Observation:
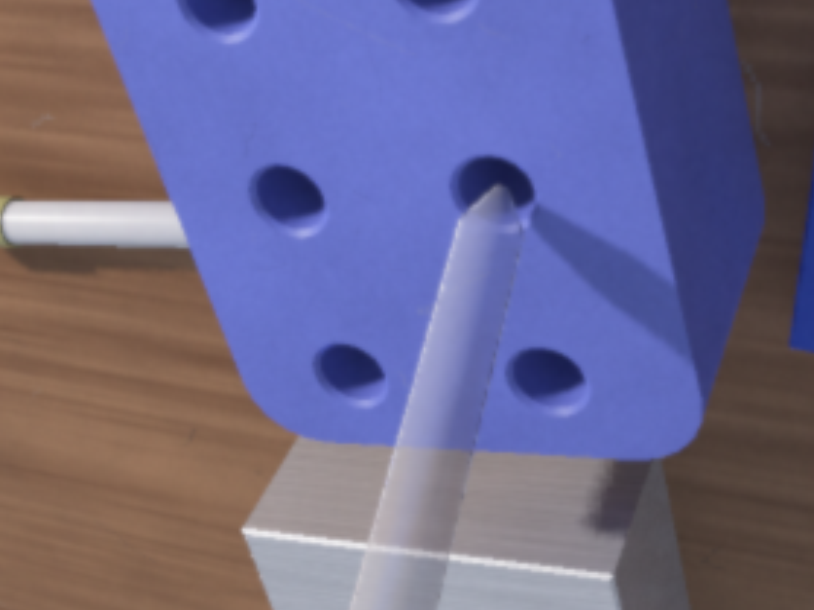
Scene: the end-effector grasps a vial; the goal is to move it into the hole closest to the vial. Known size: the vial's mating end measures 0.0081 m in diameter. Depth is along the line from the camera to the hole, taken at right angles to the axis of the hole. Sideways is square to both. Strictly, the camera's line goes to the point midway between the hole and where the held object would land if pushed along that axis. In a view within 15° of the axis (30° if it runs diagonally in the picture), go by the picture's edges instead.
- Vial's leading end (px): (501, 191)
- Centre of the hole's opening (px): (494, 194)
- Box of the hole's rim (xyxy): [456, 160, 533, 228]
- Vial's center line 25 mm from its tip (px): (463, 339)
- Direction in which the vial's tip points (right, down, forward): [0.25, -0.66, 0.71]
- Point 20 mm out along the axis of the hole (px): (440, 289)
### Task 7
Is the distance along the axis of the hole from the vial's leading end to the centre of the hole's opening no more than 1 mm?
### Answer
Yes
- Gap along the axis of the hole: 0 mm
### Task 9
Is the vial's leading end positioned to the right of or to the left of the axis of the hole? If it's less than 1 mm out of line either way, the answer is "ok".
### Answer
ok
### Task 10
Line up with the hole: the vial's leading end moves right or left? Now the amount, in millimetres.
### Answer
1 mm left
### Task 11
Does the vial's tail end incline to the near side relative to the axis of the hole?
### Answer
No
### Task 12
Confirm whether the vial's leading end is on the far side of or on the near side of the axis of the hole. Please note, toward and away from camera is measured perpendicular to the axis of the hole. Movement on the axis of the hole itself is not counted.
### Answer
Near side
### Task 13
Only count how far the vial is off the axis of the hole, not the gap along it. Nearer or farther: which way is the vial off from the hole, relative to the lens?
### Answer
Nearer
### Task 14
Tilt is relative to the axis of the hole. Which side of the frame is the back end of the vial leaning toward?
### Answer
Right
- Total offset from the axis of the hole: 1 mm
